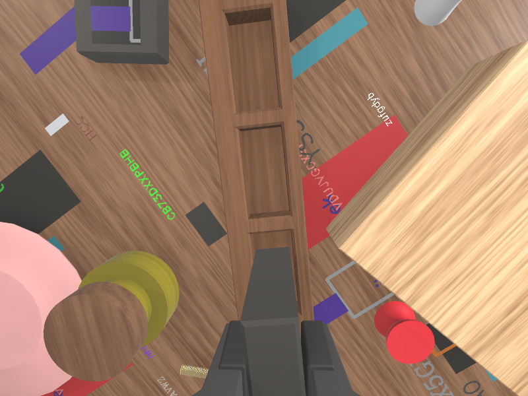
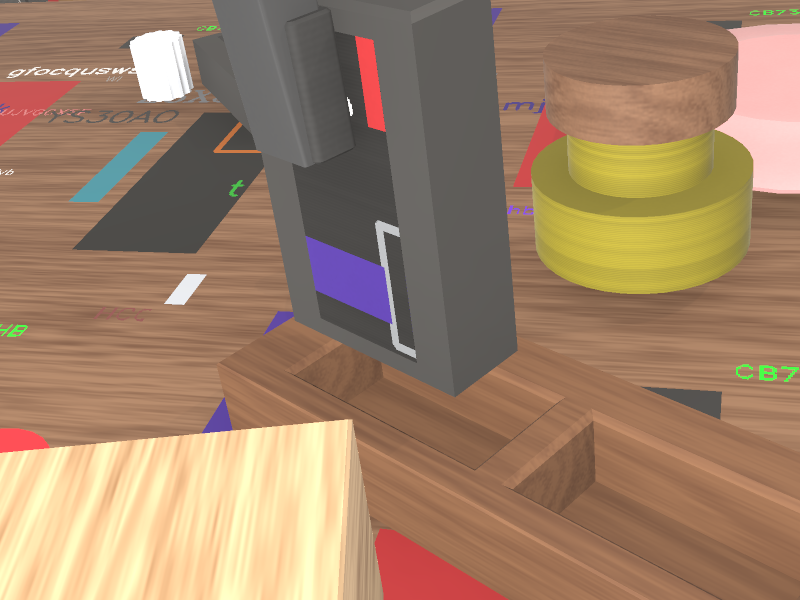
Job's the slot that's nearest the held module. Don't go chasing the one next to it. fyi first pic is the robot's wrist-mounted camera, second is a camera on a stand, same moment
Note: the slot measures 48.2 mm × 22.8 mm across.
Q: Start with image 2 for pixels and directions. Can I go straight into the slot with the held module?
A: Yes. It's lined up and straight, so push it straight in.
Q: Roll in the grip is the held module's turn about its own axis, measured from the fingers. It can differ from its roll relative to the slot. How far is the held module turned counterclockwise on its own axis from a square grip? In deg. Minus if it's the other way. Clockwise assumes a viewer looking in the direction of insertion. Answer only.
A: 4.6
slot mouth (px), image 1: (274, 275)
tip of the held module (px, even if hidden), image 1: (276, 286)
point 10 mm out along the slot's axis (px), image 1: (274, 282)
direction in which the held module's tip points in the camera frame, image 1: [0.05, -0.14, 0.99]
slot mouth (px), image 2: (419, 383)
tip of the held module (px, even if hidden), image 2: (402, 340)
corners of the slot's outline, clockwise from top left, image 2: (293, 369), (374, 317), (555, 398), (474, 463)
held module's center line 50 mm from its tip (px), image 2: (367, 92)
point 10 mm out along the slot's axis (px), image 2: (413, 340)
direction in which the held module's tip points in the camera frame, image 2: [0.12, 0.84, 0.53]
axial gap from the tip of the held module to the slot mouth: 9.6 mm
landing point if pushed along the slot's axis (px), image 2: (408, 381)
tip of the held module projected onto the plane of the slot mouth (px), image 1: (276, 278)
